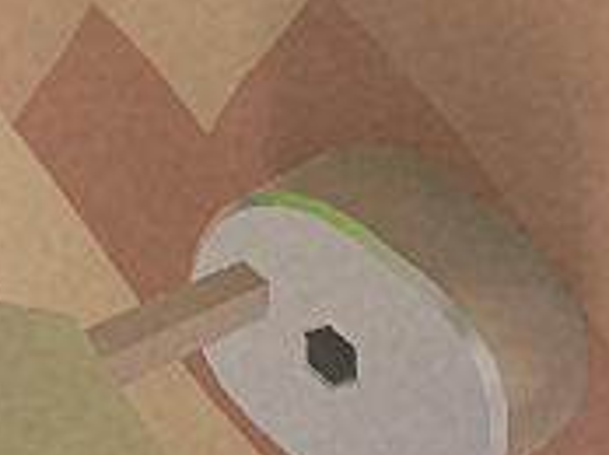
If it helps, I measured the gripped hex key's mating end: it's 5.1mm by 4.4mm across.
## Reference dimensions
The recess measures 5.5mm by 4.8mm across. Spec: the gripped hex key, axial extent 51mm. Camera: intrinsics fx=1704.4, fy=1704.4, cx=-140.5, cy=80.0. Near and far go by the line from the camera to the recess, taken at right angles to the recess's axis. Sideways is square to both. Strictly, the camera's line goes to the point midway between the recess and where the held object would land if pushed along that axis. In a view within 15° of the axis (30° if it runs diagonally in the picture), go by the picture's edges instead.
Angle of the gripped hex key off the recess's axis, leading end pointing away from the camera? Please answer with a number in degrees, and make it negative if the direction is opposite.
10

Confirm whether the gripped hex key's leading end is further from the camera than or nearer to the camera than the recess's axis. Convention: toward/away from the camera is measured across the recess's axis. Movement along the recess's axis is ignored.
Nearer

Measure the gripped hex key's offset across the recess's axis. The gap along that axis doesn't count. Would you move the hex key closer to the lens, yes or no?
No

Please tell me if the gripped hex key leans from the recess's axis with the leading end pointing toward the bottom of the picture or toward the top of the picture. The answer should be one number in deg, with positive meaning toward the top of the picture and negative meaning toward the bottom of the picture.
-3

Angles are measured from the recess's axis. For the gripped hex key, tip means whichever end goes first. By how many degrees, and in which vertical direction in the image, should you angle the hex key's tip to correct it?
3° up

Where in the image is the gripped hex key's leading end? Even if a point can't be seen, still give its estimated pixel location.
(244, 292)

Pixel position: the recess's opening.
(328, 356)

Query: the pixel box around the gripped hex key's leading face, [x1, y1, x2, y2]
[218, 260, 271, 323]

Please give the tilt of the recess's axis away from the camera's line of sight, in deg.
44 deg

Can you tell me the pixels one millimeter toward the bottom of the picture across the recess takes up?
12.6

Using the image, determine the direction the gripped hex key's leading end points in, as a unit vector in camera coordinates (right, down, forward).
[0.68, -0.15, 0.71]

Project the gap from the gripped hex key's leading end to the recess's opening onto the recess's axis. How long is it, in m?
0.014 m

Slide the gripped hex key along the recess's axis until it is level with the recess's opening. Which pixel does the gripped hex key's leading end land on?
(349, 227)
